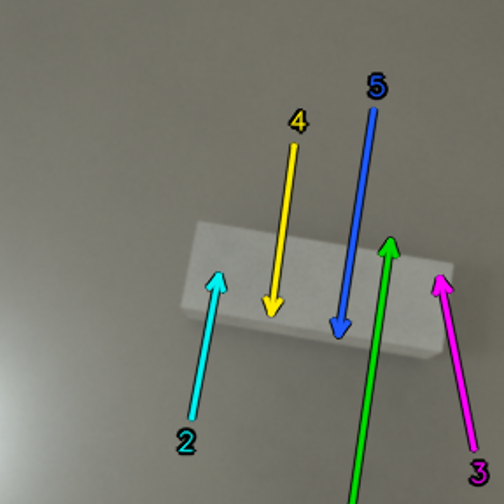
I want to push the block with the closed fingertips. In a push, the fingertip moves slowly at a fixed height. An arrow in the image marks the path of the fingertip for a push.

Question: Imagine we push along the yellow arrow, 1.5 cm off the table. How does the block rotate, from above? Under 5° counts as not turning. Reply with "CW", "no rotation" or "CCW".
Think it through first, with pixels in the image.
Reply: The push goes from (294, 145) to (271, 313).
In the image, it goes mostly down.
The center of mass is at (315, 292).
The push's line passes left of the center of mass.
Pushing down, left of the center of mass, turns it counterclockwise.
Answer: CCW
